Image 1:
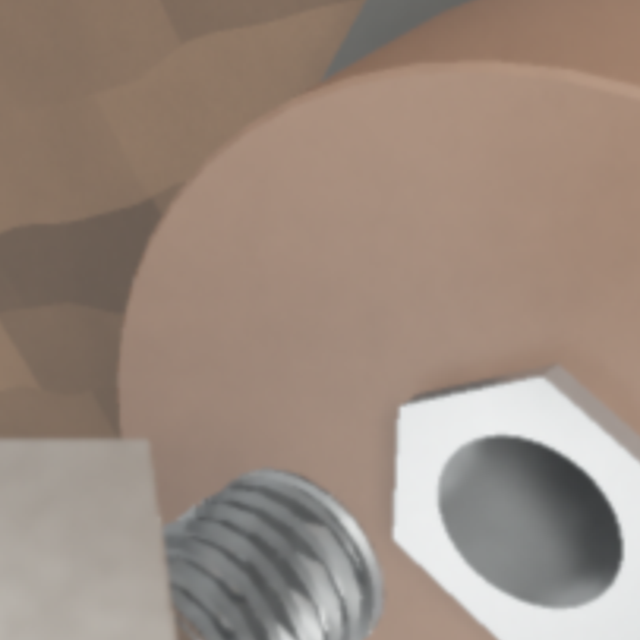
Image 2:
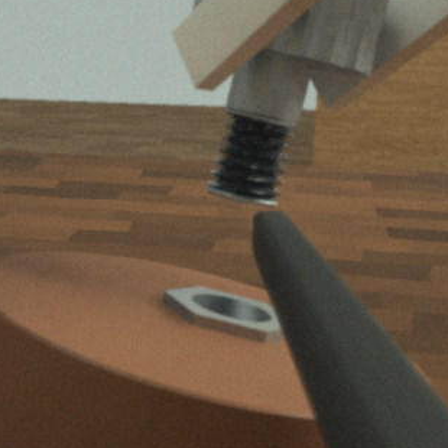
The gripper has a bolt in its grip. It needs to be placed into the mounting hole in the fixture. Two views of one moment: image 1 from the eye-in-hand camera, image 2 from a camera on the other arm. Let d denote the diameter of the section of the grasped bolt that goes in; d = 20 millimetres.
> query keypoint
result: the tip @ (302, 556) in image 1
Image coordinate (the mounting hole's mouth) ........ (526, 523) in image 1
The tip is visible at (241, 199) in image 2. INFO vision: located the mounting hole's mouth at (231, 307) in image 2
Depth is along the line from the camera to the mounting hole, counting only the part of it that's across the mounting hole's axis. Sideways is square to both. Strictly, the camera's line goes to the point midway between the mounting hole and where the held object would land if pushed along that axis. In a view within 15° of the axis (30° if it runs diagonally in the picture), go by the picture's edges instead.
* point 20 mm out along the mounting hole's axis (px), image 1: (423, 625)
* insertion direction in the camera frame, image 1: [0.68, -0.49, 0.55]
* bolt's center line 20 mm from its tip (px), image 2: (259, 125)
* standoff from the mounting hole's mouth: 26.5 mm
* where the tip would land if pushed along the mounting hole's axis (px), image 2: (217, 293)
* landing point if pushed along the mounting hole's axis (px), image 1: (449, 428)
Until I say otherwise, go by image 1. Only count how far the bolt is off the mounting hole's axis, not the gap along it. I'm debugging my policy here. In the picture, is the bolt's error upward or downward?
Upward
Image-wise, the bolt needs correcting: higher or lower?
Lower
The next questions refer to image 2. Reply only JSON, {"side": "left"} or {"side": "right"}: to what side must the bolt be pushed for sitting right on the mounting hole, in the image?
{"side": "right"}
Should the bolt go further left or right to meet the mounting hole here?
right
